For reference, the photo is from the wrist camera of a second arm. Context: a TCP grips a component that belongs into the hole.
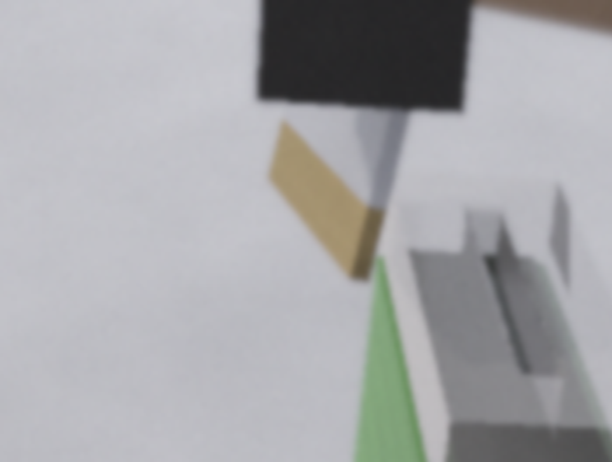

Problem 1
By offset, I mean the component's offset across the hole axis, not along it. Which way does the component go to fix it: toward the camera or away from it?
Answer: Away from the camera, 4.2 mm.
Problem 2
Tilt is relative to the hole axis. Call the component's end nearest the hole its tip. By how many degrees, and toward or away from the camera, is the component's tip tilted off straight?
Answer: 13 degrees, toward the camera.
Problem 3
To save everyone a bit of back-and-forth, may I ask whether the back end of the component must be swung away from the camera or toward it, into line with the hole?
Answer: Toward
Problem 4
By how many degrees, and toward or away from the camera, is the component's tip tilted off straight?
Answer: 13 degrees, toward the camera.
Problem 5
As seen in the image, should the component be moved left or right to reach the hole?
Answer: Right
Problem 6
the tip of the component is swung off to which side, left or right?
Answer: left
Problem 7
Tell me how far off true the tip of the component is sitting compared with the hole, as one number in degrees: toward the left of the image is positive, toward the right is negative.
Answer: 7°
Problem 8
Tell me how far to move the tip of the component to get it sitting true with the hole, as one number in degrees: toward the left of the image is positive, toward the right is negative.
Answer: -7°
